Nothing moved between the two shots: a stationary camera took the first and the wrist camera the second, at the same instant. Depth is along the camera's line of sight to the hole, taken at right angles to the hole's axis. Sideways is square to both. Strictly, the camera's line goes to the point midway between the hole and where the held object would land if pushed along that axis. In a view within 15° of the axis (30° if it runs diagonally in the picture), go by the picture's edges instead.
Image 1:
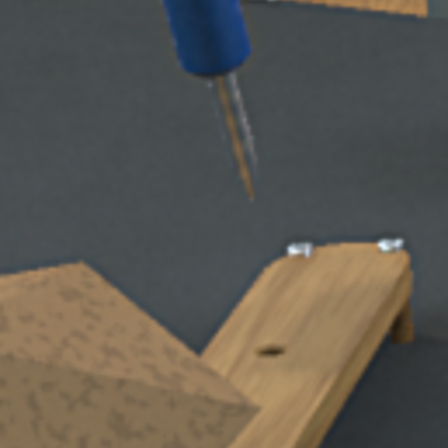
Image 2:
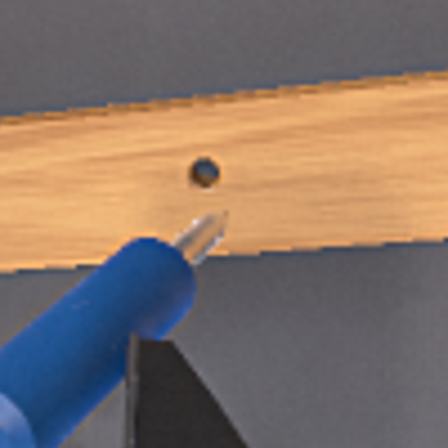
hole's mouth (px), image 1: (271,349)
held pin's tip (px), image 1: (253,198)
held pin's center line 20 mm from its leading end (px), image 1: (229,107)
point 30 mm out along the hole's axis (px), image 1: (251,202)
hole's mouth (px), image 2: (204,174)
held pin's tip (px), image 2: (226,213)
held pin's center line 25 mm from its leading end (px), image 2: (169,266)
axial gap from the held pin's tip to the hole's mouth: 28.0 mm
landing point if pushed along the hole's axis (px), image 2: (249,159)
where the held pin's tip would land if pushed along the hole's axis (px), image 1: (272,333)

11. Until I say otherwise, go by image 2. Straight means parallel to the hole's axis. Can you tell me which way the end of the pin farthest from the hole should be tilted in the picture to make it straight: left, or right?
Right

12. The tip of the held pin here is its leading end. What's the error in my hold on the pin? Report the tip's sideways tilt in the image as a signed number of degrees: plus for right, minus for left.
11°

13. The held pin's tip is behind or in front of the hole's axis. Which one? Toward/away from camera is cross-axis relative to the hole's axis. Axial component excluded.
in front

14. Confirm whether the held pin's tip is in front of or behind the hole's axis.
in front

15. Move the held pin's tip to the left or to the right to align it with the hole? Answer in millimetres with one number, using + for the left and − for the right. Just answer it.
6.5

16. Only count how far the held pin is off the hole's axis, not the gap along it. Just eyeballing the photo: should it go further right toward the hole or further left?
It should go further left.
